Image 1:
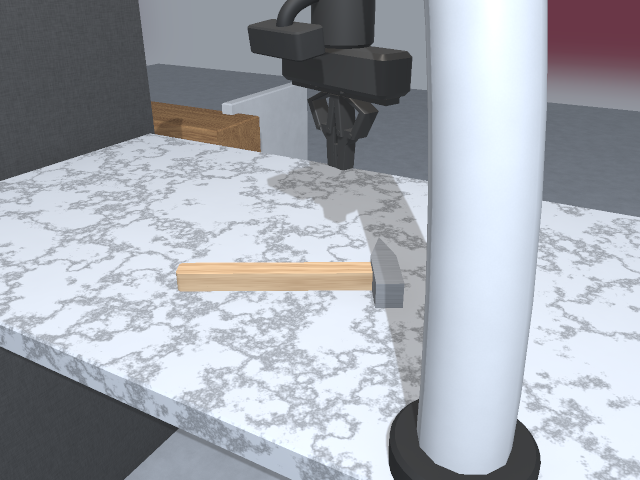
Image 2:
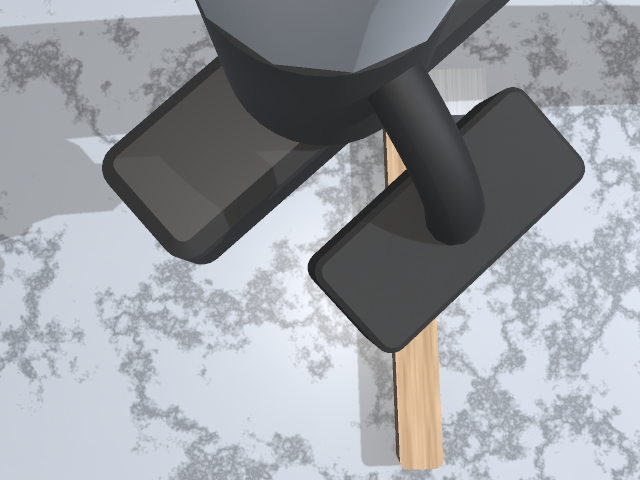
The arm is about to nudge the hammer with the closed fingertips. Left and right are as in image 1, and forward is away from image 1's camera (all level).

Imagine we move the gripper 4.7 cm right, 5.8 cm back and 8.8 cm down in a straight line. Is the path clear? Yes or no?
No
